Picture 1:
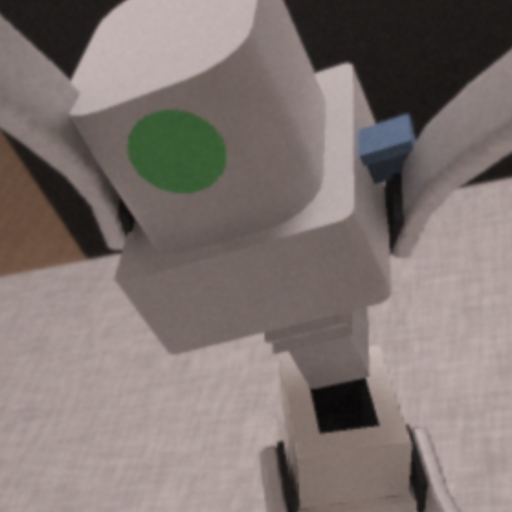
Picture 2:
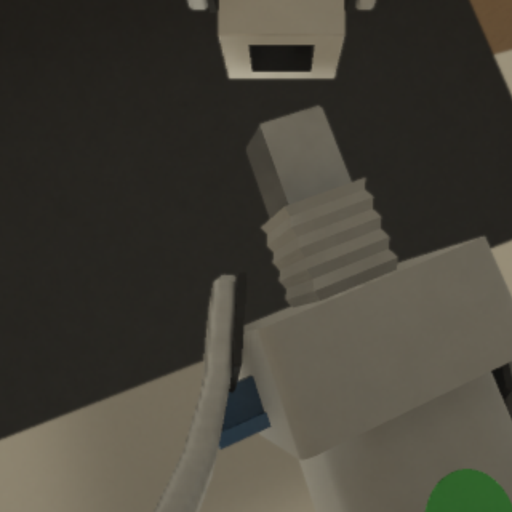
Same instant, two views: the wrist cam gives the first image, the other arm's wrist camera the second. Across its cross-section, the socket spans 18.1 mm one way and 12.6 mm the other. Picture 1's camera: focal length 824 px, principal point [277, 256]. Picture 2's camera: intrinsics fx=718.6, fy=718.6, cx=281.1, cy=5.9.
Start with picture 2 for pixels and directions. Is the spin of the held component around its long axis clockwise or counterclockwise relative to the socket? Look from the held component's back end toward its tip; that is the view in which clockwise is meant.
clockwise

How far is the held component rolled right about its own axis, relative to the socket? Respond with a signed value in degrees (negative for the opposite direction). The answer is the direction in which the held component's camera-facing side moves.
12

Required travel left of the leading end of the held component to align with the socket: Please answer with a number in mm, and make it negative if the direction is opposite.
-0.1
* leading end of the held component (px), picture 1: [341, 350]
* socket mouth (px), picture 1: [341, 397]
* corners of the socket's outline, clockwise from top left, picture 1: [305, 370], [361, 363], [380, 426], [319, 434]
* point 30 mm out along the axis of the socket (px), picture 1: [341, 288]
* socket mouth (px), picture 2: [281, 59]
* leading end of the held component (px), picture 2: [281, 127]
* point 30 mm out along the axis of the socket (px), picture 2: [281, 214]
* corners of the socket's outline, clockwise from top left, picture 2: [248, 44], [314, 44], [311, 72], [251, 72]
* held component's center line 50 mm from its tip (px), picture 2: [383, 401]
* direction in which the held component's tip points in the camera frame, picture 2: [-0.35, -0.87, 0.34]
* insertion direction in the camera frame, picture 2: [0.00, -0.93, 0.37]
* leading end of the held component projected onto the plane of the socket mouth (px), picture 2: [281, 59]
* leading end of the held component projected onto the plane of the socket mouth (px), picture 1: [341, 397]
